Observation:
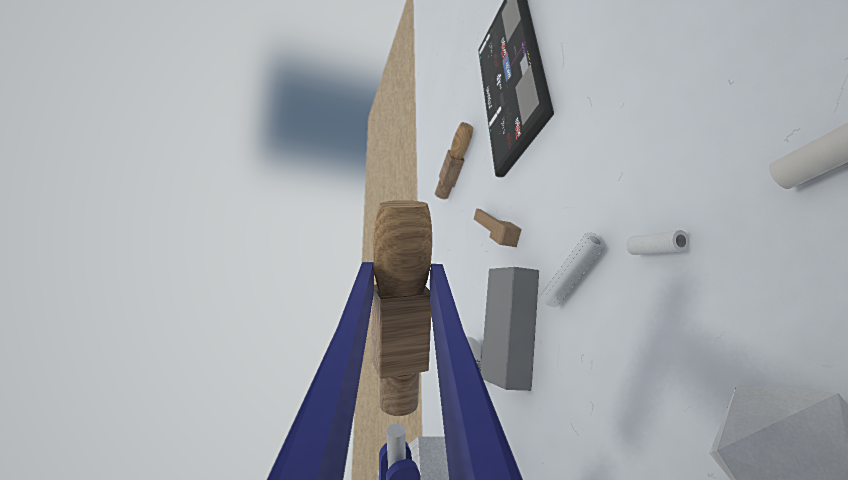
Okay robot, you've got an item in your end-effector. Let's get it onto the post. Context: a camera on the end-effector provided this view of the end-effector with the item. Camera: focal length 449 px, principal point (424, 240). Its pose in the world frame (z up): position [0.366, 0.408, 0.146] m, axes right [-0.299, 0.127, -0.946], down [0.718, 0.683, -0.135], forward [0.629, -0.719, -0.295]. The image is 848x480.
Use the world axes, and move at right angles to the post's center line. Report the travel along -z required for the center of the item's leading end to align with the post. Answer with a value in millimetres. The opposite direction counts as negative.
-1
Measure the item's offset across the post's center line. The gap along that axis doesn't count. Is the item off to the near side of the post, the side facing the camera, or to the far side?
near
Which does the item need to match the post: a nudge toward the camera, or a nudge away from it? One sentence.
It needs a nudge away from the camera.
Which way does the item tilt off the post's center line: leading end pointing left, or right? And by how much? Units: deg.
3° left
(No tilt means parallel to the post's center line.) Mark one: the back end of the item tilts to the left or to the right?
right
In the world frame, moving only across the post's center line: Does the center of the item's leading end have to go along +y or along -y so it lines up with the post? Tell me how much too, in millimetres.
2 mm -y
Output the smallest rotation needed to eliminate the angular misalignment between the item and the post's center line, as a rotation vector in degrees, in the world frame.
[-2, 3, -4]
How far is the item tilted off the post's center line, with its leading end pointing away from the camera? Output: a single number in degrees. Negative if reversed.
-4
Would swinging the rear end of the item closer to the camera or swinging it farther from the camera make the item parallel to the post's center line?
closer
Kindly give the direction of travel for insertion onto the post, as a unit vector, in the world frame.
[0.89, 0.40, -0.24]
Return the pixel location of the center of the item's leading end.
(398, 404)
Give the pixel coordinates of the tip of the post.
(395, 430)
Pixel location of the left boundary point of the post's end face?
(386, 431)
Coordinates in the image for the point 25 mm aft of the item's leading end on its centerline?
(400, 341)
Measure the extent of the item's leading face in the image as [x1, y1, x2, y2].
[379, 392, 418, 416]
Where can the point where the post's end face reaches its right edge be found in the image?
(405, 429)
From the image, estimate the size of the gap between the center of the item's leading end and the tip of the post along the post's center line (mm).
14
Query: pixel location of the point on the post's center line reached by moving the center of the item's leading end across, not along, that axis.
(394, 400)
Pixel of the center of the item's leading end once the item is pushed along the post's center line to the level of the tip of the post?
(399, 434)
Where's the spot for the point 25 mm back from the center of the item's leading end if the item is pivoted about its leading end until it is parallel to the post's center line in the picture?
(396, 344)
